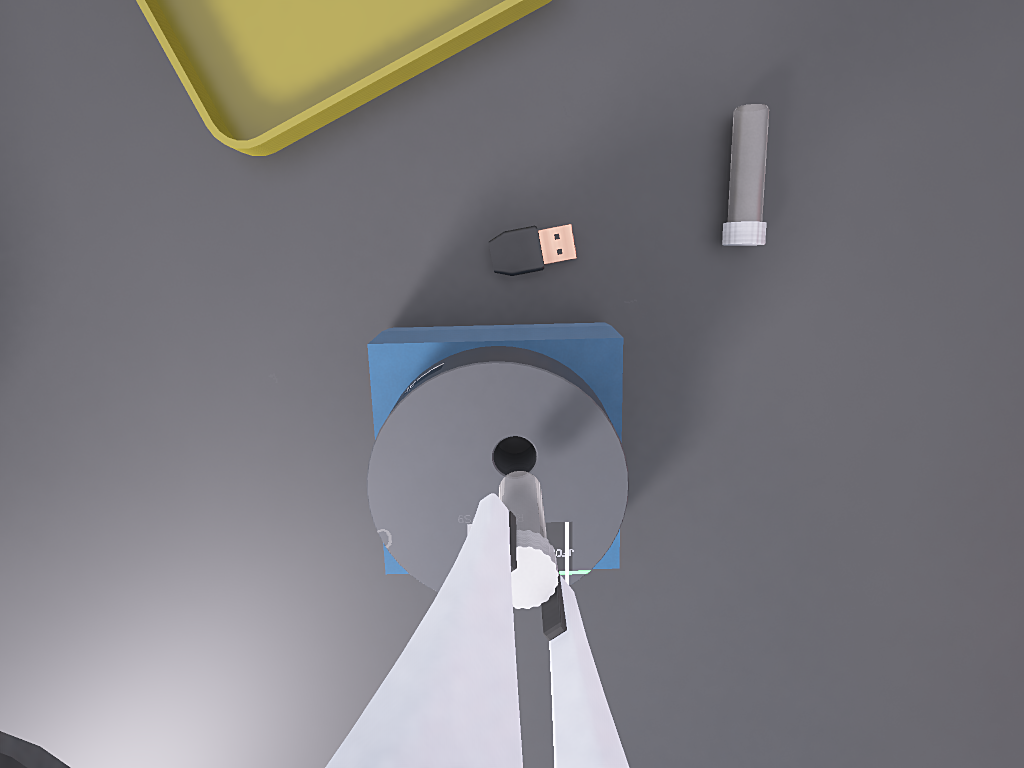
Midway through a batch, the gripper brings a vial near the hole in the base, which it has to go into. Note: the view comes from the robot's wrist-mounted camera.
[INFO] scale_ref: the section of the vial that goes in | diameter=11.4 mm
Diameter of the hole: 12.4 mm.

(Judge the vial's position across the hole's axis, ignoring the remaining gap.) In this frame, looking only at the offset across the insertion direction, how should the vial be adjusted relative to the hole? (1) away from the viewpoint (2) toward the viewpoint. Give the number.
2
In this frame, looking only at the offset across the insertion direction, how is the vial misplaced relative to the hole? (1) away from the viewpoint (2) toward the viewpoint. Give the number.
1
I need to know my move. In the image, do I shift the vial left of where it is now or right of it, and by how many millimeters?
Left of it, 1.0 mm
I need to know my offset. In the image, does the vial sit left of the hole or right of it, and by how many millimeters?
Right of it, 1.0 mm
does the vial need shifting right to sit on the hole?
no
